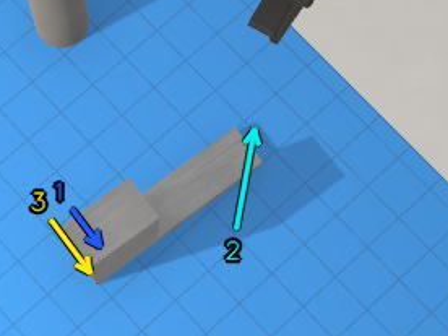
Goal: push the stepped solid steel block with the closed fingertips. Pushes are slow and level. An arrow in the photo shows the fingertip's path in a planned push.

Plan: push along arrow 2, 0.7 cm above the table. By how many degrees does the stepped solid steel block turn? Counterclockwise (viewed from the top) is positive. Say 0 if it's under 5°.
10
